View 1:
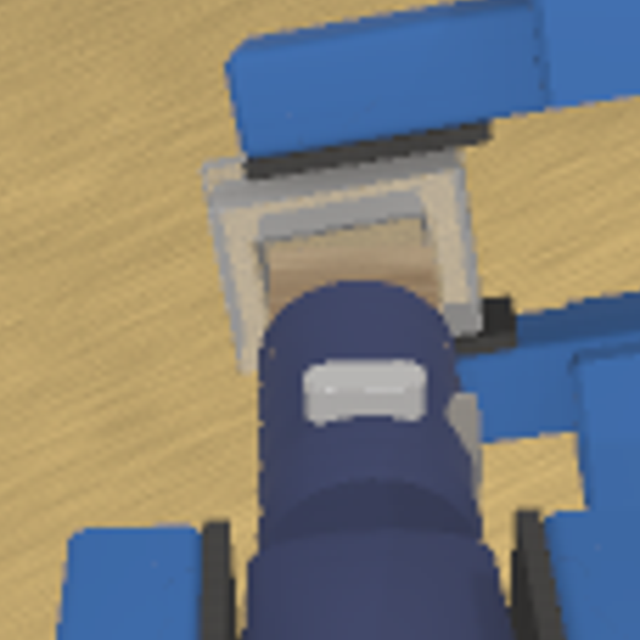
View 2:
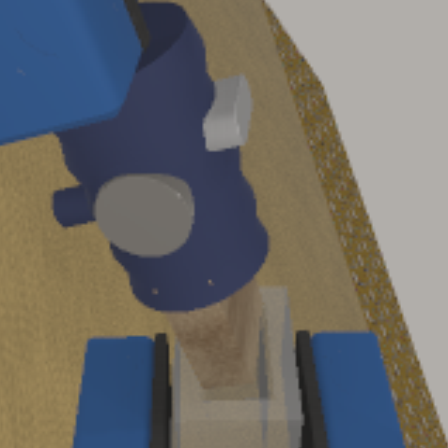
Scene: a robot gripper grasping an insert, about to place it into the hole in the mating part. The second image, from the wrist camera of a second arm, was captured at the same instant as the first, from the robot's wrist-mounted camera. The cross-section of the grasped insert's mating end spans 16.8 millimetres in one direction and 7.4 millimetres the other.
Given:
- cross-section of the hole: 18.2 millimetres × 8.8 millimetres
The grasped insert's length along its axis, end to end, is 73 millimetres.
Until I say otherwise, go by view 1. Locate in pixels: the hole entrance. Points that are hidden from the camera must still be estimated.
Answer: x=347, y=273

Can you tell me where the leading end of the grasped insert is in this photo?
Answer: x=350, y=276

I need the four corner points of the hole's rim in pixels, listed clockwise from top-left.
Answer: x=255, y=247, x=426, y=217, x=438, y=299, x=271, y=328

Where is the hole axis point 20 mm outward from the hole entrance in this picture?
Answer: x=353, y=324

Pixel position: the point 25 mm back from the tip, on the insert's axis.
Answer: x=361, y=418

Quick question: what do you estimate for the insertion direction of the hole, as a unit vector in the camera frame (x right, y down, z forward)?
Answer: [-0.03, -0.45, 0.89]

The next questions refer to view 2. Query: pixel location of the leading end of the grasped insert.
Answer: x=235, y=344

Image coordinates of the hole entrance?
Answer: x=234, y=349

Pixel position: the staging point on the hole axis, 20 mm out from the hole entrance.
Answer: x=236, y=240

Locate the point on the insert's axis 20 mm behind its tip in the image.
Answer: x=188, y=236

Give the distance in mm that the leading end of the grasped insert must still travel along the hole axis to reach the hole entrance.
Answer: 1 mm

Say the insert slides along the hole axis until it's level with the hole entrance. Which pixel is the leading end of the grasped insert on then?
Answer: x=235, y=350

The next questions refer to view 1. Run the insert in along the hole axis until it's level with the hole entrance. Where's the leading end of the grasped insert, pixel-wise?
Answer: x=350, y=273

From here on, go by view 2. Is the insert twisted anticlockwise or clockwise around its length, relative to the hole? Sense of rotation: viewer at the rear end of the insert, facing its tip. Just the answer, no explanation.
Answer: clockwise

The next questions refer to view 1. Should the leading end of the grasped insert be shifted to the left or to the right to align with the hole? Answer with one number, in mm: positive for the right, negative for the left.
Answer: 0

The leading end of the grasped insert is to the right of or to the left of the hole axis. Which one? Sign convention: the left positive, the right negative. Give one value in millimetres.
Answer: 0
